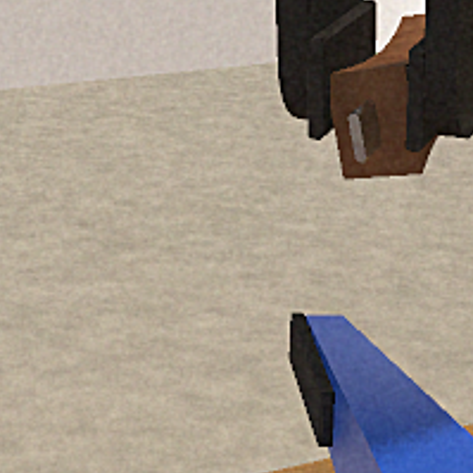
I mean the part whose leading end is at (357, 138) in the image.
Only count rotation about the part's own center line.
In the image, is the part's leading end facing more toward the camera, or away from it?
Toward

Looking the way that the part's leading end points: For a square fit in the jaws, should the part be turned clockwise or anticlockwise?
Anticlockwise

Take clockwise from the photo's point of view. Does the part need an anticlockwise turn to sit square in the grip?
No

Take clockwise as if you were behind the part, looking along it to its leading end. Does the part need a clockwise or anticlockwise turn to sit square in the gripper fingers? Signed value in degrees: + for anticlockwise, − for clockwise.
12

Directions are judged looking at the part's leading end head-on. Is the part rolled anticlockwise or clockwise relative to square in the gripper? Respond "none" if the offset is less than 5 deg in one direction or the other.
Anticlockwise
